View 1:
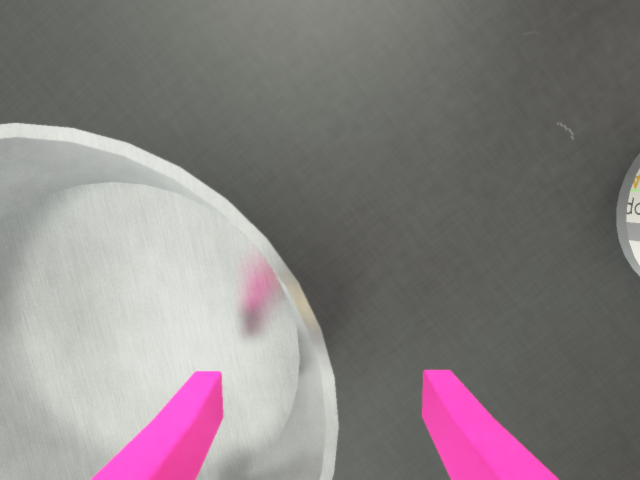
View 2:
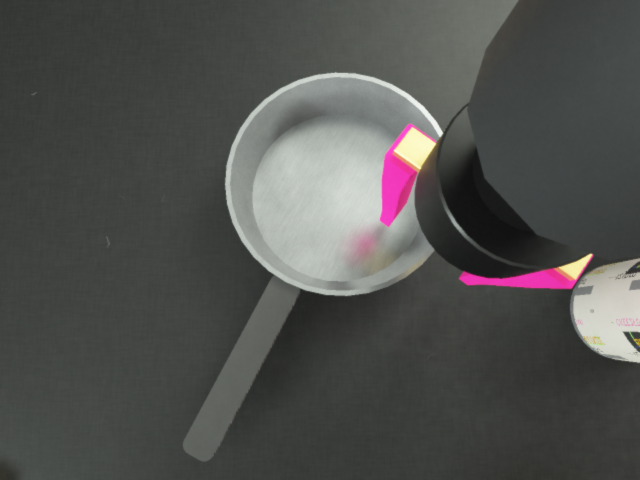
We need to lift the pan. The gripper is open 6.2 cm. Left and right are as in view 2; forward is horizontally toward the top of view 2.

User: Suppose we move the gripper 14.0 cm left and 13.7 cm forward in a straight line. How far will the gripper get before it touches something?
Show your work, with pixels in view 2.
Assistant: Path of the gripper's tip: (429, 244) to (242, 69)
Height above the table: 3.7 cm to 3.7 cm
After 2.7 cm, a finger hits the pan at (435, 249).
Answer: About 2.7 cm
